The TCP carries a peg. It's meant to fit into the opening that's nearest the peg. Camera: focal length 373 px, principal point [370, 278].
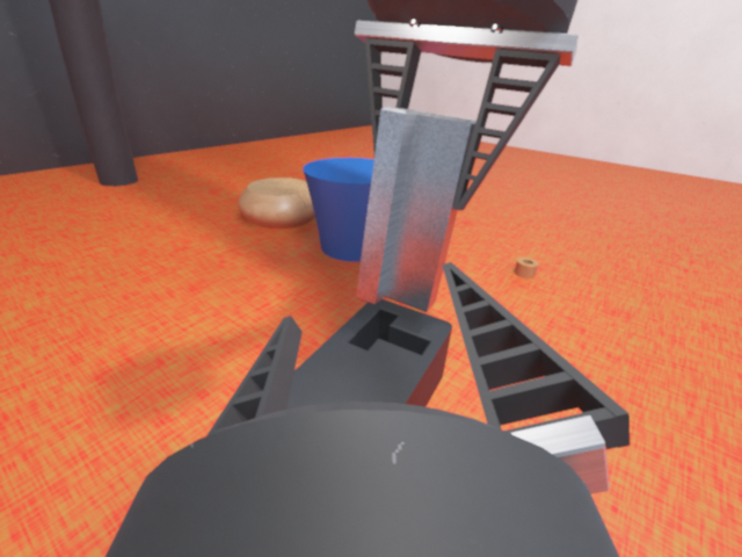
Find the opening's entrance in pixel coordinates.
[394, 334]

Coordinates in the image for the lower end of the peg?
[400, 297]

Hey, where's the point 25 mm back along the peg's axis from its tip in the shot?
[408, 254]

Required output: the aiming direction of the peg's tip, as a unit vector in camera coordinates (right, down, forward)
[-0.13, 0.89, 0.43]

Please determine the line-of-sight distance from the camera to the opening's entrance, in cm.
19.7 cm

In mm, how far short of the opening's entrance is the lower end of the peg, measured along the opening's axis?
13.8 mm

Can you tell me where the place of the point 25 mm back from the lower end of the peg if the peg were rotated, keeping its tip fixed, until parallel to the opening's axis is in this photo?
[404, 255]

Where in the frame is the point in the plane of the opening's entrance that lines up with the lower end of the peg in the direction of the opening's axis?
[398, 318]

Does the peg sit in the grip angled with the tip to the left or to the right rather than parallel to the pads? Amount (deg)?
0°

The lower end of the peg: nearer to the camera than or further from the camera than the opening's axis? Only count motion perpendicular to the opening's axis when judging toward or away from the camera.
further

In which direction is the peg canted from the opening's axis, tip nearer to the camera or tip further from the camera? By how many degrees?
5° nearer

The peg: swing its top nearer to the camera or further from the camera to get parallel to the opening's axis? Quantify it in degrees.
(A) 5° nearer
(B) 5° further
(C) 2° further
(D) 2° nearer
A

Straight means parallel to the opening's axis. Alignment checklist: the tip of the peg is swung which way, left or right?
left

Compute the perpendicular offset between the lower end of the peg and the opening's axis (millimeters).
14.5
